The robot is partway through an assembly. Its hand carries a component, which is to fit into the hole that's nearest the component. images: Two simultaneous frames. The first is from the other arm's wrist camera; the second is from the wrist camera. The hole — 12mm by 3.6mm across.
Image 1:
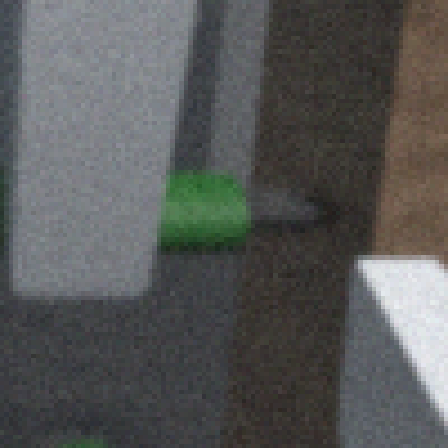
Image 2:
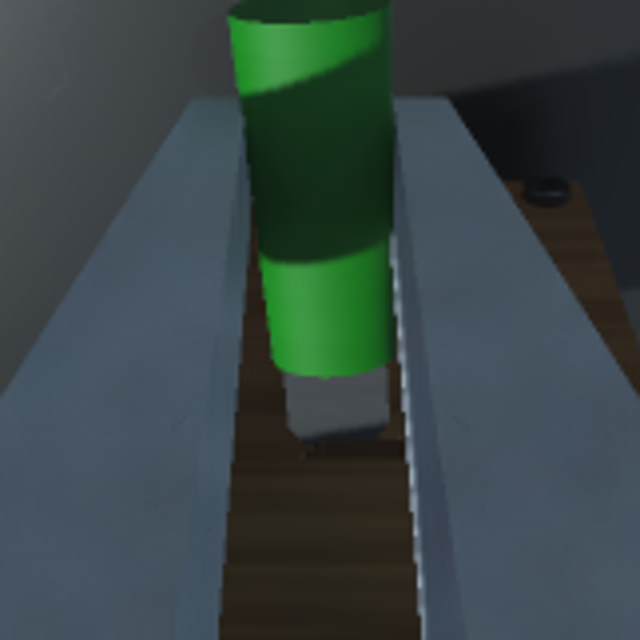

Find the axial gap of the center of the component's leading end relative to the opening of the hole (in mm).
1.8
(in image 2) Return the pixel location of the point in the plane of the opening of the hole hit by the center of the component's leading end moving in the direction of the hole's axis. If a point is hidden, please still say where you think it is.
(340, 452)
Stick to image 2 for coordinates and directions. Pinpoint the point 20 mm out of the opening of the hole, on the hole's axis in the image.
(364, 270)
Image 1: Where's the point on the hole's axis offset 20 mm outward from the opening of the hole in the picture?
(144, 210)
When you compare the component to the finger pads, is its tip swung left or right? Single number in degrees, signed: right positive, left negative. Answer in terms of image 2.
4
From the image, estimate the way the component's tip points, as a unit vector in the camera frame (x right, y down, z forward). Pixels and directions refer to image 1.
[0.98, -0.03, 0.18]
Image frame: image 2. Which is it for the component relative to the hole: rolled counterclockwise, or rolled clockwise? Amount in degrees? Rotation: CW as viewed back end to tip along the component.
0 deg
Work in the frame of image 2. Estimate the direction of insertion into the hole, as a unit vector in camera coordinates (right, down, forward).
[0.00, 0.91, 0.42]
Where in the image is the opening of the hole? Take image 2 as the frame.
(361, 447)
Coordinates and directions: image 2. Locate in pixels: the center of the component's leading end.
(340, 437)
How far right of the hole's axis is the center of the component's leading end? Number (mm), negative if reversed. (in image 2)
-2.2
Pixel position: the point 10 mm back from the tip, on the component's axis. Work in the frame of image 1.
(226, 213)
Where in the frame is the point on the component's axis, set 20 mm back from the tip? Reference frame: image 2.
(327, 257)
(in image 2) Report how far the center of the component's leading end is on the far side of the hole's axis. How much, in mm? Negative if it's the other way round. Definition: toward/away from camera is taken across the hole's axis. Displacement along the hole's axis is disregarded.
-0.8
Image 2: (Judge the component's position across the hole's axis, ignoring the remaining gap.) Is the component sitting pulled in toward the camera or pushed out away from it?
Pulled in toward the camera, 0.8 mm.
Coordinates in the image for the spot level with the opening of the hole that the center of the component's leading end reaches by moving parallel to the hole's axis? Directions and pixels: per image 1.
(332, 212)
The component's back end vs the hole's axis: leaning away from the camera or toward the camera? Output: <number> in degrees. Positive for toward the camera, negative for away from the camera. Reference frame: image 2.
0
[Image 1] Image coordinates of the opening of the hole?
(325, 213)
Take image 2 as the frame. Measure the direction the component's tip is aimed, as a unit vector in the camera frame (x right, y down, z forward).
[0.07, 0.91, 0.42]
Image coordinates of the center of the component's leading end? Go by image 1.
(315, 212)
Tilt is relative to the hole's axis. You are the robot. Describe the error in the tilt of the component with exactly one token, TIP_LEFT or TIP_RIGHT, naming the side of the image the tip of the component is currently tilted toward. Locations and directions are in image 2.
TIP_RIGHT
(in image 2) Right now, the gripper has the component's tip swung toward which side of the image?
Right
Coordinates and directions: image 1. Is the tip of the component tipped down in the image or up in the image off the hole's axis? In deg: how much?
1 deg up
